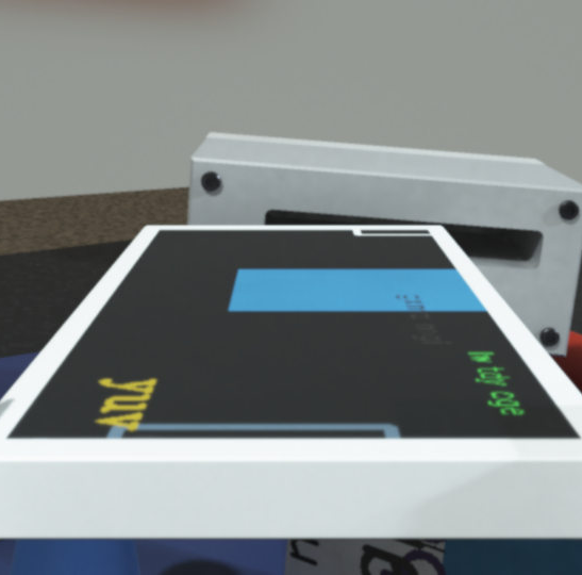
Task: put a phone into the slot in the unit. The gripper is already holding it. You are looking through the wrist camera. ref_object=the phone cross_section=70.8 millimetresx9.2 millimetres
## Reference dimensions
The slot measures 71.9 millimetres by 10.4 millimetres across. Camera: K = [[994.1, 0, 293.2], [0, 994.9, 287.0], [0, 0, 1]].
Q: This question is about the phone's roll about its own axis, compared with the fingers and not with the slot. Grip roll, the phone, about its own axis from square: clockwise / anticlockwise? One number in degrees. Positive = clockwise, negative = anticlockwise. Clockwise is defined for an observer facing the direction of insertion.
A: 0

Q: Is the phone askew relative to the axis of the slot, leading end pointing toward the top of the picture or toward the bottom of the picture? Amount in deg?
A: down, 1 degree

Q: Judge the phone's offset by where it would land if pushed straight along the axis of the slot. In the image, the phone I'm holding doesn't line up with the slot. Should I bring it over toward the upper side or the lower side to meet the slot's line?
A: lower

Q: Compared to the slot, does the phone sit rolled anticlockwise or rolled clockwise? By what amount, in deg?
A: anticlockwise, 5 degrees

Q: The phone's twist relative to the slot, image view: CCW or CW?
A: CCW

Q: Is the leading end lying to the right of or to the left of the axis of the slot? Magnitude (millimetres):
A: left, 28 mm

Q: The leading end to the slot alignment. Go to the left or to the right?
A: right

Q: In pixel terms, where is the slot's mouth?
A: [403, 239]

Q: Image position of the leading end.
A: [293, 244]

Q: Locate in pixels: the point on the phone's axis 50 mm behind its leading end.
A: [293, 296]

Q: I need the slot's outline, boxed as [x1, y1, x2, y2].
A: [262, 208, 544, 270]

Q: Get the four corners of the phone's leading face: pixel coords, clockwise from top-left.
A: [142, 225], [444, 225], [443, 264], [144, 264]

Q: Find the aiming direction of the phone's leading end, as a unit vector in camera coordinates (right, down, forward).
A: [0.00, -0.23, 0.97]

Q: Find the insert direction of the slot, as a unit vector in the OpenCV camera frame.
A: [0.00, -0.25, 0.97]

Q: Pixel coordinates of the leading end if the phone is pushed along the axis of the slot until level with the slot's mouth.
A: [293, 227]
